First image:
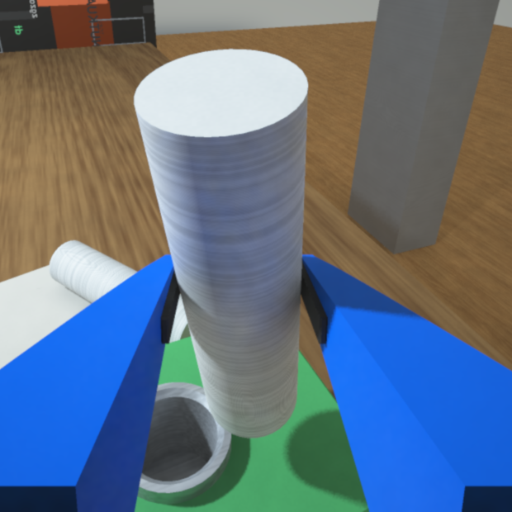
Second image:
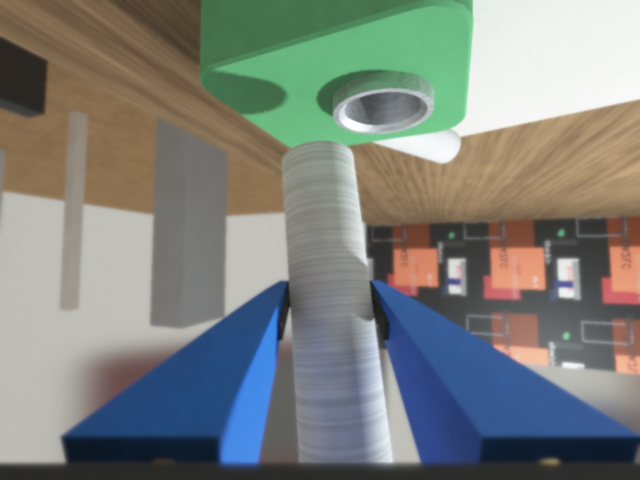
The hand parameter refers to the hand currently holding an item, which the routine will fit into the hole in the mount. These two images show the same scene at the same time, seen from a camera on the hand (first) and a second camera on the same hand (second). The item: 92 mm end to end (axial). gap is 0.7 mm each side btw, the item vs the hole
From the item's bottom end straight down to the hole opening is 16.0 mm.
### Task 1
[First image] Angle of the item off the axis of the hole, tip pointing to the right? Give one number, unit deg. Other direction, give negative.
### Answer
5
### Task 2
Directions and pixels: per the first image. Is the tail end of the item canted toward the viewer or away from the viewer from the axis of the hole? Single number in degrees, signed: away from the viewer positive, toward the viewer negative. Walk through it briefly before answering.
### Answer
If it were straight, the item would be seen about 38° from end-on
It's seen about 26° from end-on
Its tail end leans 38 - 26 = 12° toward the viewer, so its tip points away from the viewer
Answer: -12
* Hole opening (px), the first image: (172, 431)
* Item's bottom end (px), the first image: (251, 390)
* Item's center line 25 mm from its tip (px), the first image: (246, 341)
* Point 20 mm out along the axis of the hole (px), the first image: (168, 384)
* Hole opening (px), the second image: (382, 114)
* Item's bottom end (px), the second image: (317, 161)
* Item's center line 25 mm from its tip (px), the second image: (323, 229)
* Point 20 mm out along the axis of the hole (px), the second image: (382, 171)
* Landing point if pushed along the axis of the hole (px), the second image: (317, 116)
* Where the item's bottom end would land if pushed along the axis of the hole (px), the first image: (249, 427)
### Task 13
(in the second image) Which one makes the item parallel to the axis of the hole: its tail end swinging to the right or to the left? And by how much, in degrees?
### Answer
6 deg left
